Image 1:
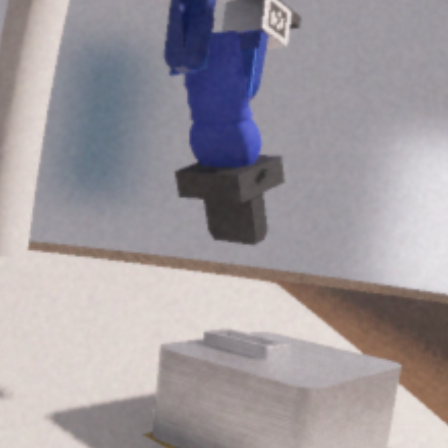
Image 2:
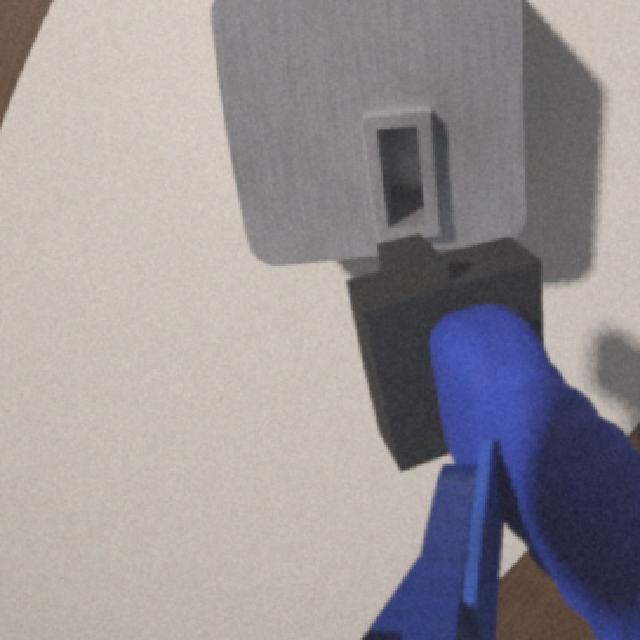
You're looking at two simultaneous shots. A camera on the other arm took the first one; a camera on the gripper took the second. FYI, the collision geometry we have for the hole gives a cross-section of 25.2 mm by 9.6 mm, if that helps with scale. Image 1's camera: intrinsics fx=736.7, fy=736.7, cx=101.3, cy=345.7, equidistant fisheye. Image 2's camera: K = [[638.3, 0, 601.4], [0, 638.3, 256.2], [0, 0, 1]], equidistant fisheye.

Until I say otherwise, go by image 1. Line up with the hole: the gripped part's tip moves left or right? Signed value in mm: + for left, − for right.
-6.8
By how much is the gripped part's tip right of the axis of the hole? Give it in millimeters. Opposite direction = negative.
-6.8
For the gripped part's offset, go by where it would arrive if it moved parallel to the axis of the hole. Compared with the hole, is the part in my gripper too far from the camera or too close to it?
It's too far from the camera.
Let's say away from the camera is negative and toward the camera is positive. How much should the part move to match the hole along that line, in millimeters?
+5.6 mm
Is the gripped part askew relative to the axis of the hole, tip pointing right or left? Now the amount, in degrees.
Right, 11.9°
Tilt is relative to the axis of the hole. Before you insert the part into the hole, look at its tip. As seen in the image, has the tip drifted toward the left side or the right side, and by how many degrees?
The right side, 11.9 degrees
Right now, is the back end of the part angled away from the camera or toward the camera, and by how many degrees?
Toward the camera, 16.3 degrees
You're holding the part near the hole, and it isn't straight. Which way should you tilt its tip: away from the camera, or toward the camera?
toward
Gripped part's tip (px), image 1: [239, 239]
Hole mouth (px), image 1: [246, 337]
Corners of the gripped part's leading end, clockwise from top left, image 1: [214, 239], [224, 234], [264, 239], [254, 245]
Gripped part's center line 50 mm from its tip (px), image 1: [220, 115]
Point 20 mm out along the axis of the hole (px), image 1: [252, 286]
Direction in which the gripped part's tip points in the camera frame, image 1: [0.19, 0.88, 0.42]
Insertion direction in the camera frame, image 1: [-0.07, 0.98, 0.21]
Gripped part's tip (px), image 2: [400, 286]
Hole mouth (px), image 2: [401, 178]
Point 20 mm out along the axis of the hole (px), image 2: [399, 210]
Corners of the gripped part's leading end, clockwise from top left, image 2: [376, 244], [410, 235], [422, 325], [391, 334]
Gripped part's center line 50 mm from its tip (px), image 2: [527, 444]
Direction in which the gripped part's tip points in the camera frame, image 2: [-0.57, -0.38, 0.72]
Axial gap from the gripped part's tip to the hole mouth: 37.4 mm
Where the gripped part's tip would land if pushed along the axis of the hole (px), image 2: [403, 212]
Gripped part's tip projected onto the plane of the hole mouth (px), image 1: [230, 332]
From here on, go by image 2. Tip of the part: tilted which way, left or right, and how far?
19.8° to the left
